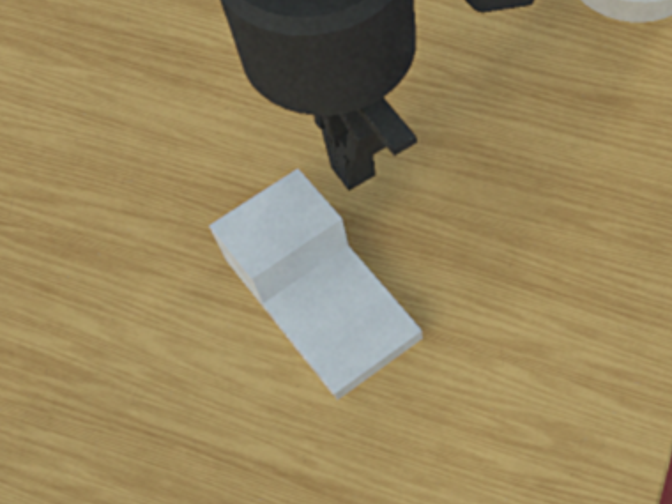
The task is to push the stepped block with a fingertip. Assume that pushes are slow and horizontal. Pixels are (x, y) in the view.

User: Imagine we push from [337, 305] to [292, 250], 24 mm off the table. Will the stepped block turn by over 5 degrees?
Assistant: No.
